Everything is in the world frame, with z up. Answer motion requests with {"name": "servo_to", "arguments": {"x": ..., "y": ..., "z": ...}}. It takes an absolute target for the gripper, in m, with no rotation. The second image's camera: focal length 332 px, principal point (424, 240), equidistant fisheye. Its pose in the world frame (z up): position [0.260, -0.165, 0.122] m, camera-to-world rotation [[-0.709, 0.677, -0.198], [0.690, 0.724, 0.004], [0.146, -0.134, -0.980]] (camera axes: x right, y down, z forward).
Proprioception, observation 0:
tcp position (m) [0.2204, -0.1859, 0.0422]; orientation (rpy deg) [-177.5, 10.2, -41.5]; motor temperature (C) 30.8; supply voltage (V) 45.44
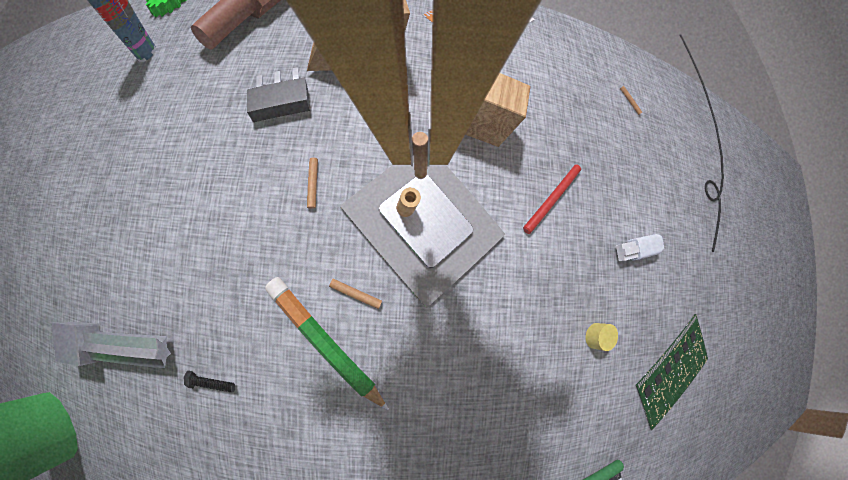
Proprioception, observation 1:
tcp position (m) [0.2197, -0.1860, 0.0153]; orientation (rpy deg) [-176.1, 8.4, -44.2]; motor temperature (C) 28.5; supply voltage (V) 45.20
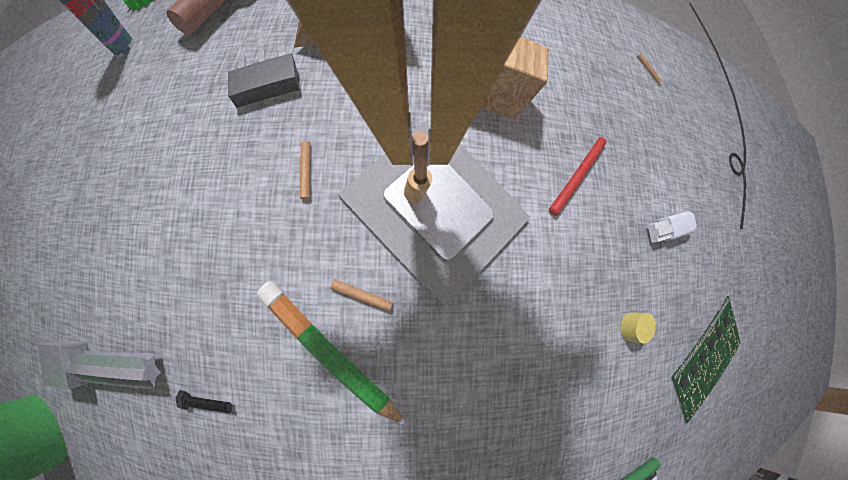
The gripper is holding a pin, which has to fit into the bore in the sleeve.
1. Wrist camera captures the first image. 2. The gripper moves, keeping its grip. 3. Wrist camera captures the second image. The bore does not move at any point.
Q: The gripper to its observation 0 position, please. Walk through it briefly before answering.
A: Now at [0.2197, -0.1860, 0.0153]
Move by [0.0007, 0.0001, 0.0269]
x: 0.2197 + 0.0007 = 0.2204
y: -0.1860 + 0.0001 = -0.1859
z: 0.0153 + 0.0269 = 0.0422
Final answer: {"name": "servo_to", "arguments": {"x": 0.2204, "y": -0.1859, "z": 0.0422}}
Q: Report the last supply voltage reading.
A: 45.20 V
